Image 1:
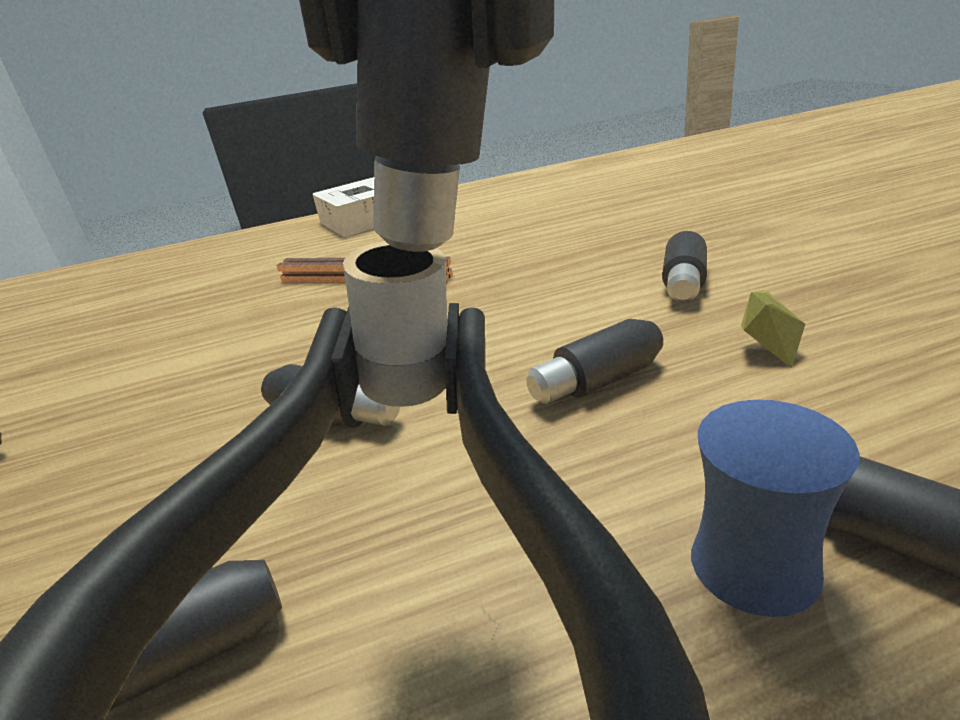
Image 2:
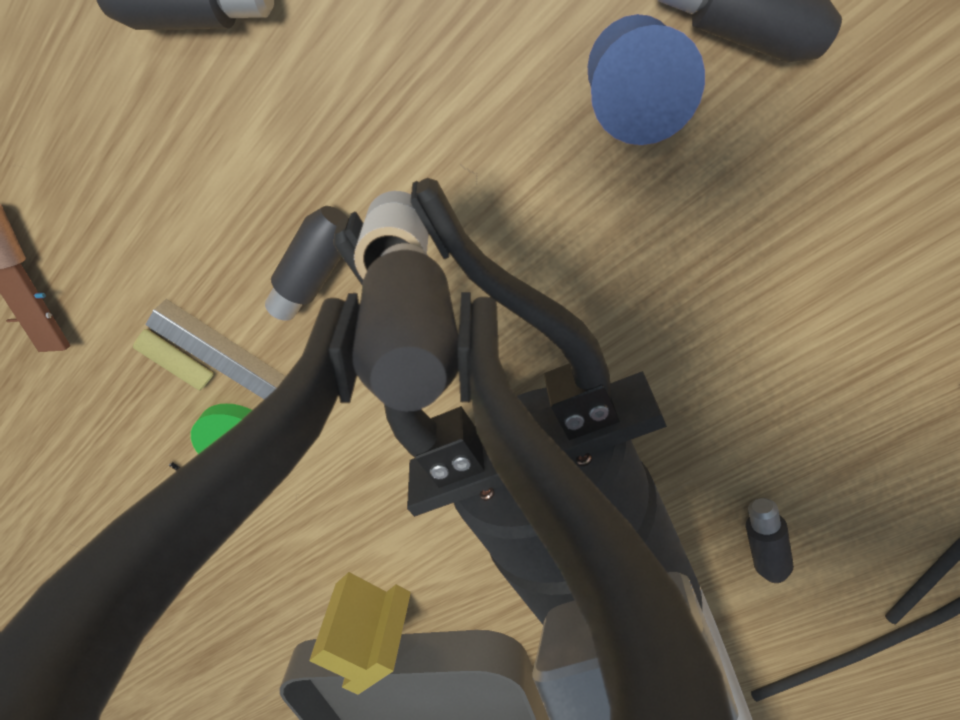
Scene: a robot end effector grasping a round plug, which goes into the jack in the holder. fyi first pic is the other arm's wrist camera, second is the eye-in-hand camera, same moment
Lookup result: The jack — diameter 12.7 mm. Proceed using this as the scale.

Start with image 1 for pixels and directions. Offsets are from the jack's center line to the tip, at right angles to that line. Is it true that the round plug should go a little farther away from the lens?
Yes
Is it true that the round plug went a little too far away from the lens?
No
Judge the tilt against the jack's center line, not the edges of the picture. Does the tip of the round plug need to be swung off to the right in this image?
Yes.
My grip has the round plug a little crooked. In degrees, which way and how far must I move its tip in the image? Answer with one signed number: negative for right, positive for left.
-7°
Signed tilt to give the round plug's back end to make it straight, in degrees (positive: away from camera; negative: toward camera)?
-2°
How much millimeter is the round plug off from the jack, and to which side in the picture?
3.1 mm to the right
